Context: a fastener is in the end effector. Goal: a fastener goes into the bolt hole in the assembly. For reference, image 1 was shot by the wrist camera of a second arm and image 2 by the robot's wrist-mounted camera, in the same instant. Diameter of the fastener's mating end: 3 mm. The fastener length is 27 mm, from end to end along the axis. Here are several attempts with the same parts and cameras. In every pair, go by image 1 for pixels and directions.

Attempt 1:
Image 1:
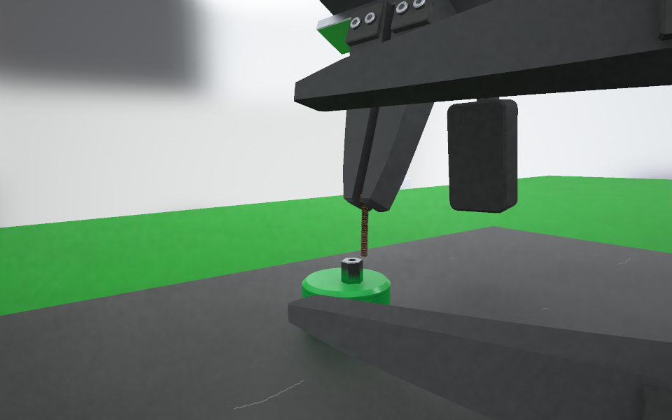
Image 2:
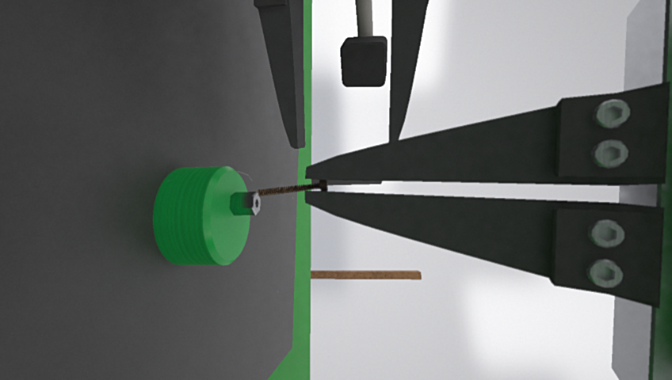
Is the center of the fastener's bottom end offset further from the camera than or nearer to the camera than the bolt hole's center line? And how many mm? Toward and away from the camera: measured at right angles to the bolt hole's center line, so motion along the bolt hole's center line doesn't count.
0.1 mm nearer
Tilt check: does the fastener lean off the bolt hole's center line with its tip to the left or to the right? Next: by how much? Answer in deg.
1.2 degrees left
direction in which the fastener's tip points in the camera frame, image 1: [0.00, 0.96, 0.27]

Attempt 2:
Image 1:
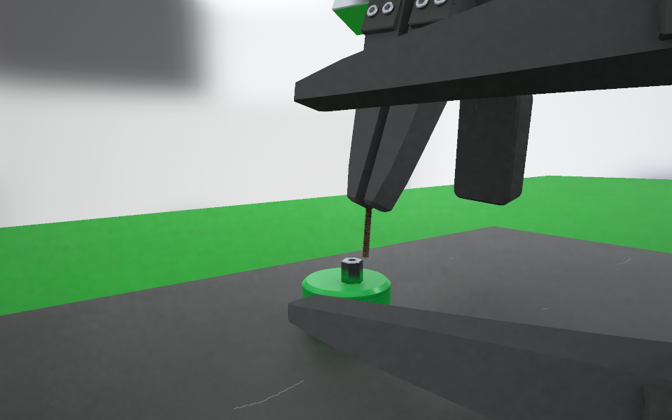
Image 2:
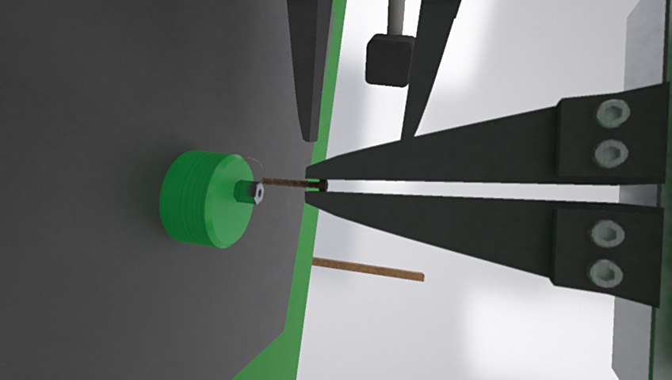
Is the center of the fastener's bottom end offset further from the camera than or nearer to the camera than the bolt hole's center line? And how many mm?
1.3 mm nearer
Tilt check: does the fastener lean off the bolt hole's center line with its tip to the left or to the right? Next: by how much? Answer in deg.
4.1 degrees left
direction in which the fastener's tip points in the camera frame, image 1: [-0.06, 0.99, 0.11]

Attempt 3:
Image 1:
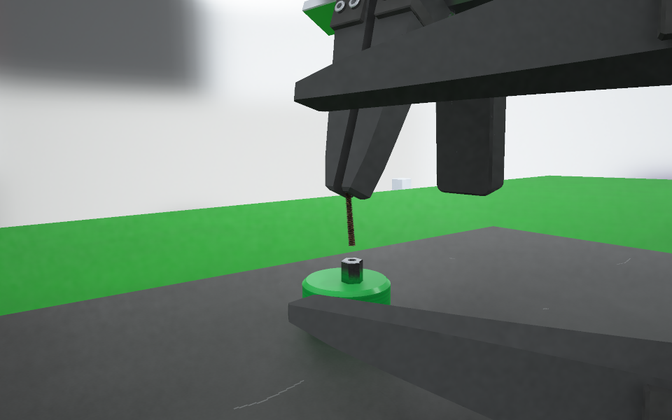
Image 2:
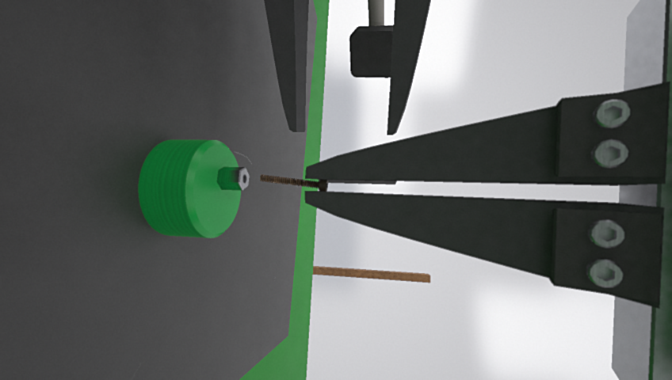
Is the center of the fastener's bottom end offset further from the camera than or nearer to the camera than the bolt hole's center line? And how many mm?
1.0 mm nearer
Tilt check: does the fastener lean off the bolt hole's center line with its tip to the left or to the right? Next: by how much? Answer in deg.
4.1 degrees right
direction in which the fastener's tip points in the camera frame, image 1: [0.08, 0.99, 0.08]

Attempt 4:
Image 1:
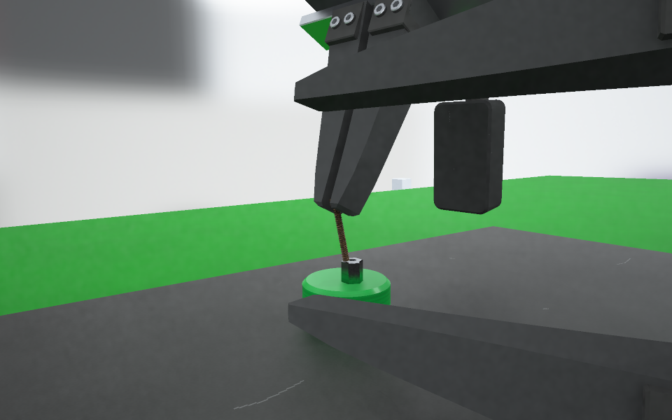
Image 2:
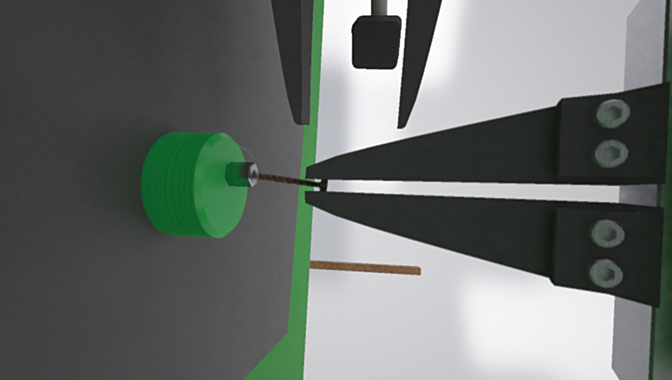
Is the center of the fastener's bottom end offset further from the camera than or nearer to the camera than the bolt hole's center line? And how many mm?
2.3 mm nearer
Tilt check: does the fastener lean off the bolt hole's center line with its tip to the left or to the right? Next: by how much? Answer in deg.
9.9 degrees right
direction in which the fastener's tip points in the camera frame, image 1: [0.18, 0.97, 0.16]

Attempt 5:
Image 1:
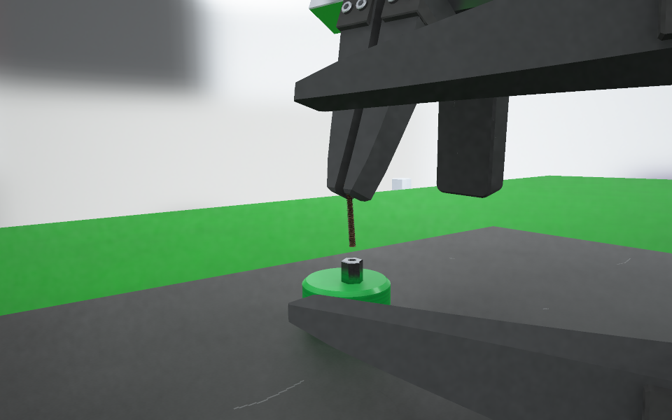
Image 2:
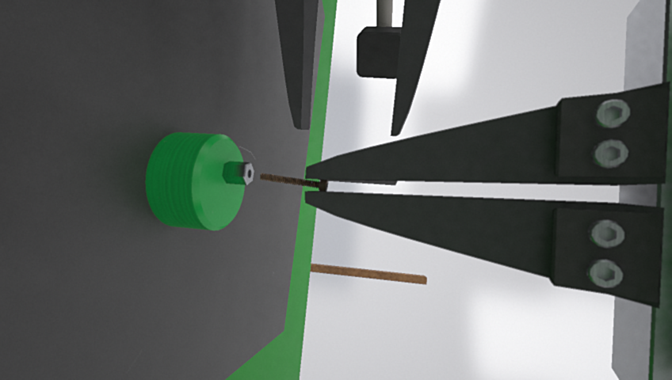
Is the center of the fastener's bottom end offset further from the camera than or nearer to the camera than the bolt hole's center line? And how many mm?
1.5 mm further
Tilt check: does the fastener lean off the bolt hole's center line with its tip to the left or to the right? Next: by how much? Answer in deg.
3.2 degrees right
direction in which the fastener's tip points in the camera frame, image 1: [0.06, 0.99, 0.09]

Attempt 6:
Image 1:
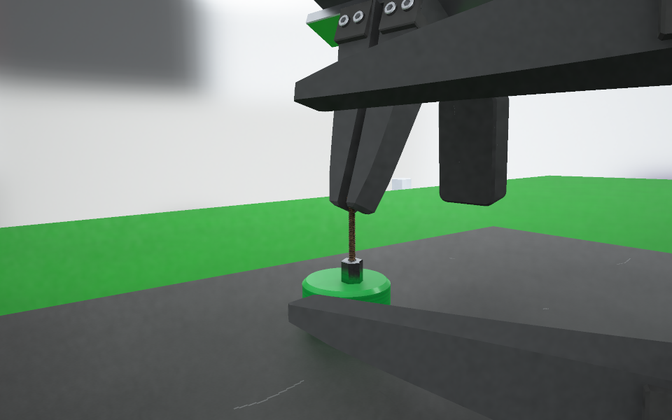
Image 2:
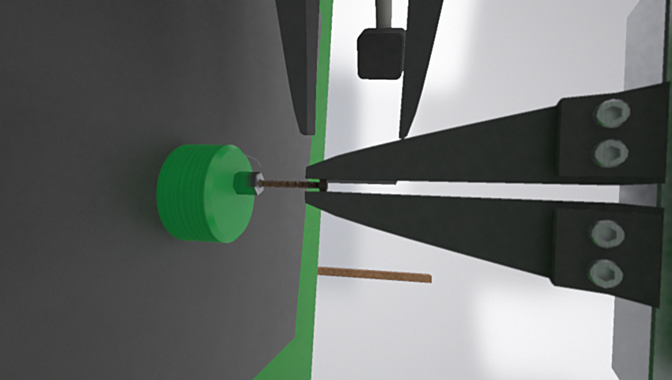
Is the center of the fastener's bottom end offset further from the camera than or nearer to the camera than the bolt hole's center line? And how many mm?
0.0 mm
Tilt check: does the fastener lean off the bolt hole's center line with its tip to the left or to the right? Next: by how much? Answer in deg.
0.0 degrees
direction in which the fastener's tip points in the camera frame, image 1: [0.01, 0.99, 0.13]
